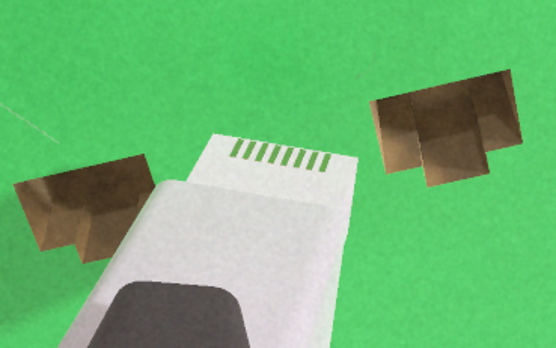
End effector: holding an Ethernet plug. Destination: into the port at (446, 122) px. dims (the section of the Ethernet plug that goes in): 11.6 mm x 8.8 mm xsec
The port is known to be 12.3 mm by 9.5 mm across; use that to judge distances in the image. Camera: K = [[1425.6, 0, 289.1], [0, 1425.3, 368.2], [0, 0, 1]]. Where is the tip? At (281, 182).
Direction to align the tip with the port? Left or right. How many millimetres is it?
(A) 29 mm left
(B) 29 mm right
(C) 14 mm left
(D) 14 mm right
D
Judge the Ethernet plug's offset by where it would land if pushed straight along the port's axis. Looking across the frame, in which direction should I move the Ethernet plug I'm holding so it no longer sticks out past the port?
To the right.
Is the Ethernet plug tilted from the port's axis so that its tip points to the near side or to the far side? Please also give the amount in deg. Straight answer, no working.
far side, 5°
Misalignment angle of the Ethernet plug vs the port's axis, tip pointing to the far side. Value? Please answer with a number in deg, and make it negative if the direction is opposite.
5
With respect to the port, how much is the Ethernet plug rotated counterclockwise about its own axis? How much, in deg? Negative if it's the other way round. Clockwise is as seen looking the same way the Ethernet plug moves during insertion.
-20
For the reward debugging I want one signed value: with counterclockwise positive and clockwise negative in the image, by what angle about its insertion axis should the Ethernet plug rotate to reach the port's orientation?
20°
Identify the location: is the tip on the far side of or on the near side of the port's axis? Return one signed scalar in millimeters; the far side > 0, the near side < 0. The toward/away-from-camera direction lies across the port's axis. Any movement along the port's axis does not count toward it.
-3
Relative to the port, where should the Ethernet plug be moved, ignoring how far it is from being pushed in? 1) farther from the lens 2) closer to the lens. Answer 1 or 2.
1
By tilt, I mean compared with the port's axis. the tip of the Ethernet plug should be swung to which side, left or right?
left
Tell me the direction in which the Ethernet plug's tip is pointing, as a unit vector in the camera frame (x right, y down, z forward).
[0.17, -0.52, 0.84]
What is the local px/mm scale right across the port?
11.6
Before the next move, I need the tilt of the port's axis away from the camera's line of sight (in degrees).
27°
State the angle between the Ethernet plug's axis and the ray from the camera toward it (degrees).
26°
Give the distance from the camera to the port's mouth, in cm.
12.7 cm
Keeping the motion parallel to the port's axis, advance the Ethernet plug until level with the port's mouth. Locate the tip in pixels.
(281, 116)
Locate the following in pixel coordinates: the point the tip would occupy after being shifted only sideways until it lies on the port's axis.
(461, 188)
